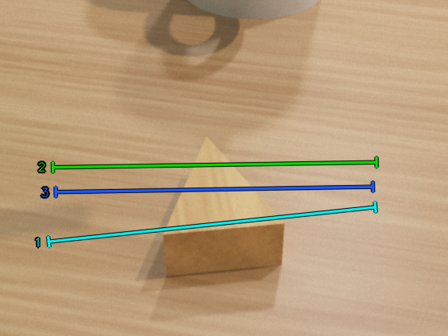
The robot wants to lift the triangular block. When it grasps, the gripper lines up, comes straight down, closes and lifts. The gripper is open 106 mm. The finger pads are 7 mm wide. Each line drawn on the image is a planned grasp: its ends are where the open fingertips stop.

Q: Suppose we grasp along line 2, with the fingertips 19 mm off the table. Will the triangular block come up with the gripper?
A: No
